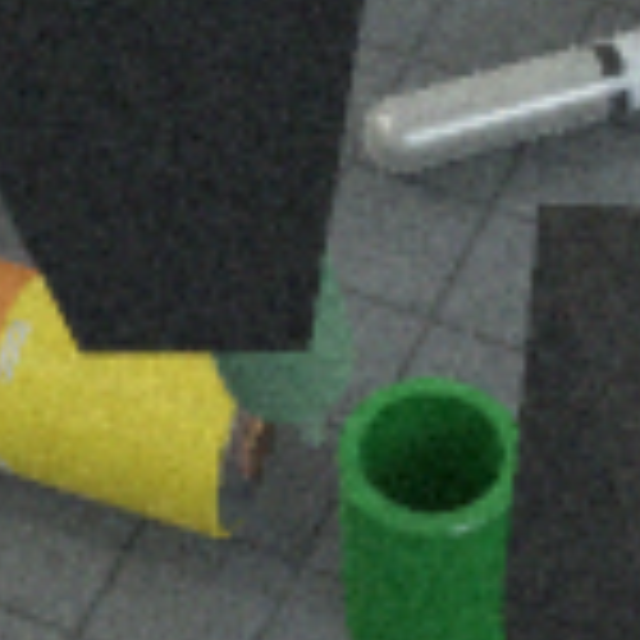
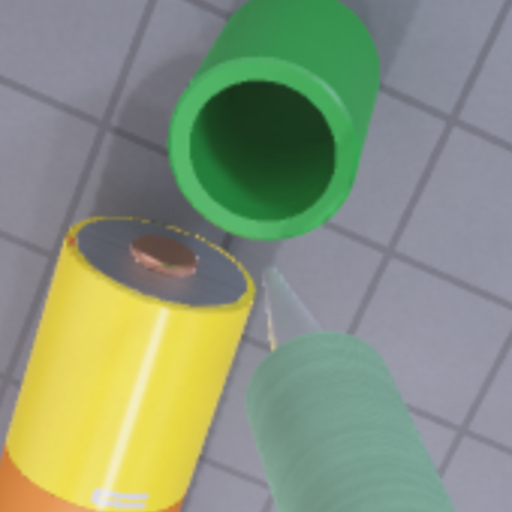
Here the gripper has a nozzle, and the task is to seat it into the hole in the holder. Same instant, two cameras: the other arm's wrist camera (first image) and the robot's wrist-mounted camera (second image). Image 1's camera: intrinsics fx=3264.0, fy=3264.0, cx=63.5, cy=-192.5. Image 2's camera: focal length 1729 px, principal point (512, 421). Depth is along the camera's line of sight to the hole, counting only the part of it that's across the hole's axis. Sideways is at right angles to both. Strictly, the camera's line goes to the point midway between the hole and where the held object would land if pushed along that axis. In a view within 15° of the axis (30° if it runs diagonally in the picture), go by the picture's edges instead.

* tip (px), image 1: (314, 441)
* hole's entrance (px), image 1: (431, 452)
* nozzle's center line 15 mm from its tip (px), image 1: (297, 389)
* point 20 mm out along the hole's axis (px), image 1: (429, 325)
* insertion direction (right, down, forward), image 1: [0.09, 0.72, 0.69]
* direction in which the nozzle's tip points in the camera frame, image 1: [0.17, 0.48, 0.86]
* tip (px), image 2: (270, 272)
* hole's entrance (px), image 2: (262, 152)
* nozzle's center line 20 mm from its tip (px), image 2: (309, 372)
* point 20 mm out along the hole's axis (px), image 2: (231, 226)
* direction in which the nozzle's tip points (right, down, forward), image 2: [-0.28, -0.50, 0.82]
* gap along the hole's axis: 3 mm
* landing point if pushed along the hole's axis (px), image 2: (273, 262)
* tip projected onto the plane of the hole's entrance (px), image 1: (315, 457)

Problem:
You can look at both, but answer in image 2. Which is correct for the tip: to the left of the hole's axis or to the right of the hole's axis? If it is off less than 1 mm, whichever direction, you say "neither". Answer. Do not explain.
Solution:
right

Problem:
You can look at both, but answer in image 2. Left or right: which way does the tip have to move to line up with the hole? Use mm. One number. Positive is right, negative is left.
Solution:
-5

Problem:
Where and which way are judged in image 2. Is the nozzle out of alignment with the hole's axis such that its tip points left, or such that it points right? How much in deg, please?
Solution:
17 deg left

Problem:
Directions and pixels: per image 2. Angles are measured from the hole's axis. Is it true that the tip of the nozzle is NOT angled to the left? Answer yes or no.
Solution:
no

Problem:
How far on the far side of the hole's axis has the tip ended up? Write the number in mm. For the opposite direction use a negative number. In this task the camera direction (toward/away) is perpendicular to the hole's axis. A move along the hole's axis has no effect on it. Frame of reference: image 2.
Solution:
10

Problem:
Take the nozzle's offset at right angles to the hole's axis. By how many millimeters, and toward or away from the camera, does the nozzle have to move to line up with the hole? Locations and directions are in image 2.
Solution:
10 mm toward the camera.
